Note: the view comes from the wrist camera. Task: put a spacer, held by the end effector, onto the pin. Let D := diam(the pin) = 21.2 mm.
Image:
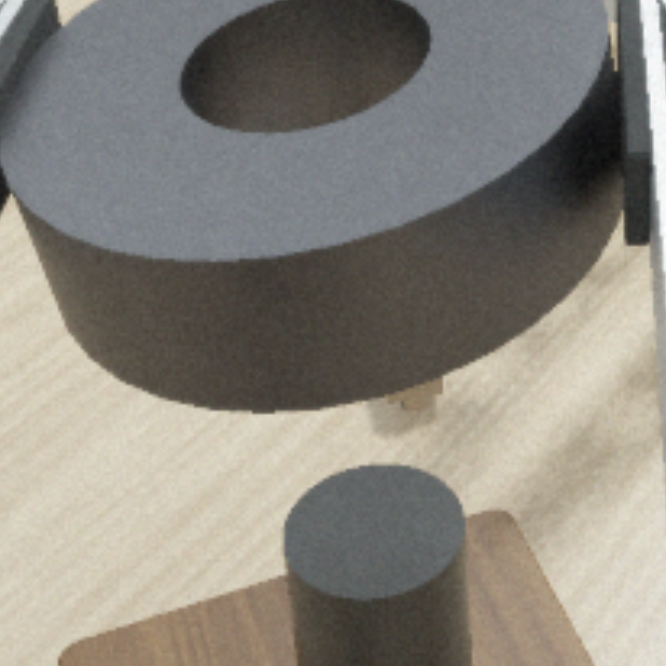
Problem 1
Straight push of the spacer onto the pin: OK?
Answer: Not yet. Tilt the spacer's top 8° right and 4° away from the camera, pivoting on its bottom. Then push it straight on.
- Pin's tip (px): [374, 527]
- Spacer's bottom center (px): [342, 200]
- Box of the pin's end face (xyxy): [282, 463, 465, 599]
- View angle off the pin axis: 45°
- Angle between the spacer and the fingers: 89°
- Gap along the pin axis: 45 mm
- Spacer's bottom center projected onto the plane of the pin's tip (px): [371, 522]
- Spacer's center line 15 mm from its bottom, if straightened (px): [331, 73]
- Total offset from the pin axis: 1 mm
